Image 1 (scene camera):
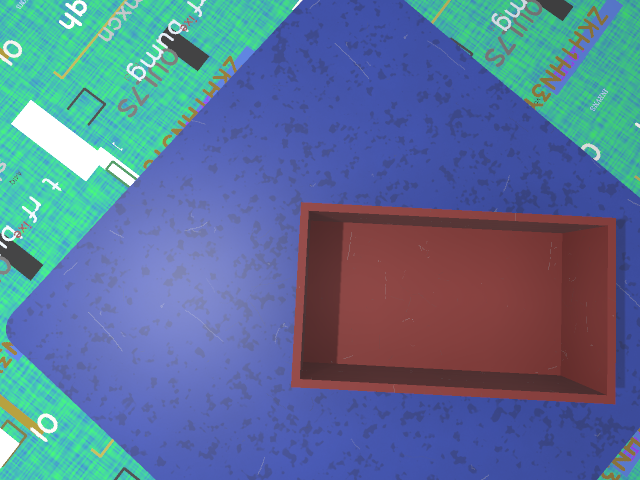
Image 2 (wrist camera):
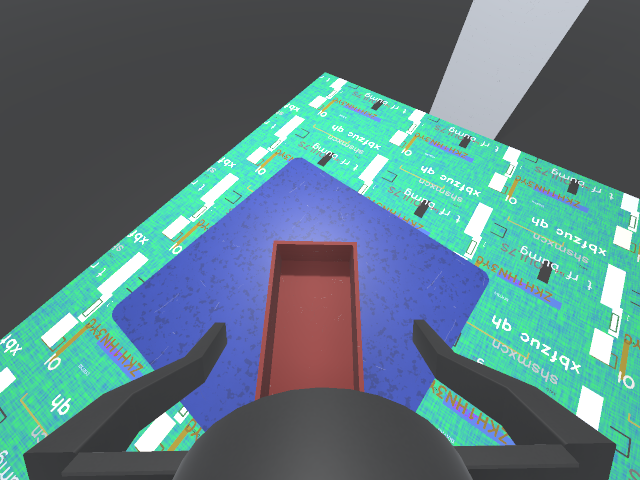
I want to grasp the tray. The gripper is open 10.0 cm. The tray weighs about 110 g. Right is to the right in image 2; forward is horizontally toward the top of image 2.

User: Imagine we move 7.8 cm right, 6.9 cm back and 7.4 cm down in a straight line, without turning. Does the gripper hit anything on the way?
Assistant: No.
